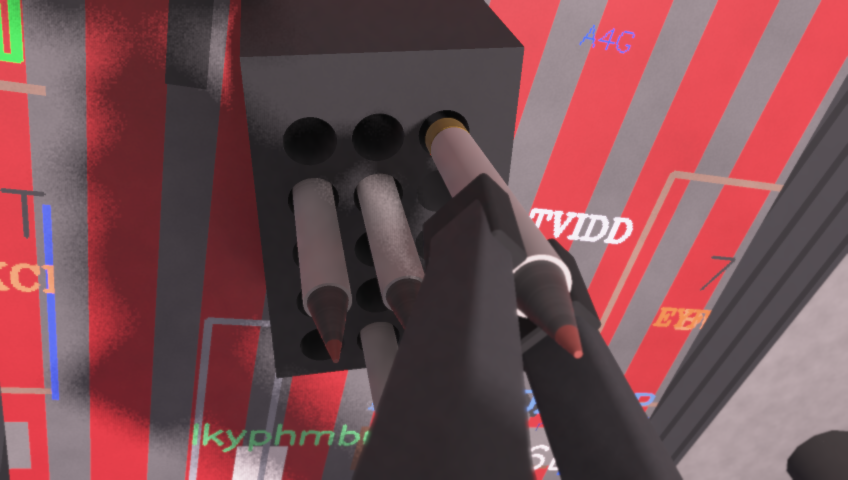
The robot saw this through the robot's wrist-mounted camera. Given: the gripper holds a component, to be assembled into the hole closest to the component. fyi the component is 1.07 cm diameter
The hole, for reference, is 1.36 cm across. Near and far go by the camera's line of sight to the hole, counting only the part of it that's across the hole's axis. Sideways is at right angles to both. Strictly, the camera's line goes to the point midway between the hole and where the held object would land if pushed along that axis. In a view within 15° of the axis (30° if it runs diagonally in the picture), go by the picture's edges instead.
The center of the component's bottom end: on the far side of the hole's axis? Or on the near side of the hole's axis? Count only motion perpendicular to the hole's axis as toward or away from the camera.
Near side
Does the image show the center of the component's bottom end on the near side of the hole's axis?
Yes
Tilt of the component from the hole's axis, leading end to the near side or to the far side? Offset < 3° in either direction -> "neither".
Far side
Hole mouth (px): (444, 133)
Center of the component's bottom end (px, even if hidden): (445, 137)
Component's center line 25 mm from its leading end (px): (465, 169)
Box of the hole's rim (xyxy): [418, 110, 469, 156]
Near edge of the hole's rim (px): (434, 113)
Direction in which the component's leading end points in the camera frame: [-0.14, -0.41, 0.90]
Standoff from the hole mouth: 7.1 mm
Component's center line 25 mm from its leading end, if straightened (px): (470, 188)
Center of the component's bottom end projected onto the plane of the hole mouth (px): (439, 125)
